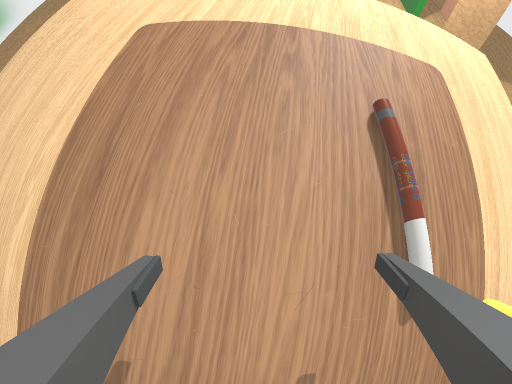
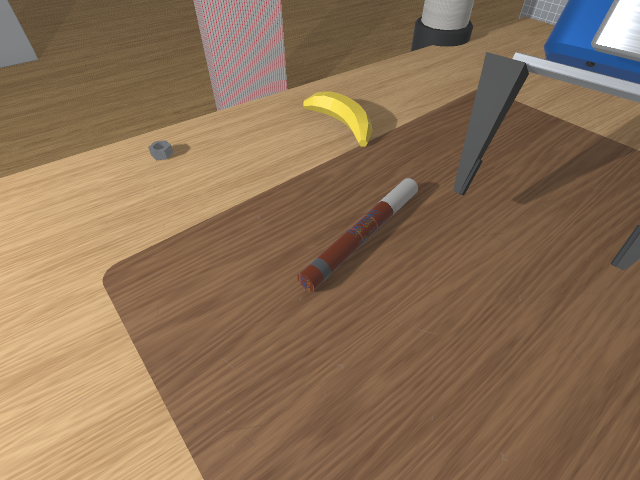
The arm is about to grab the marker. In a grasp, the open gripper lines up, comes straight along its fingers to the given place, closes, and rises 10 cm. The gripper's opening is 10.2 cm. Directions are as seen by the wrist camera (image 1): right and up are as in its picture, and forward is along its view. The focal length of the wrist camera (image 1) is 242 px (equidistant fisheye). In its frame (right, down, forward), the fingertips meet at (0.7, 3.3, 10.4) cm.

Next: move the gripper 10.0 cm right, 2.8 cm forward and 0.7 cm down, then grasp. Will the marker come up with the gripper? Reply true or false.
true

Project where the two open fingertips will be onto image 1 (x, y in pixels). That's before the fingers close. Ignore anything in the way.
(349, 259) and (463, 244)

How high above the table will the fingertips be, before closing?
0.8 cm
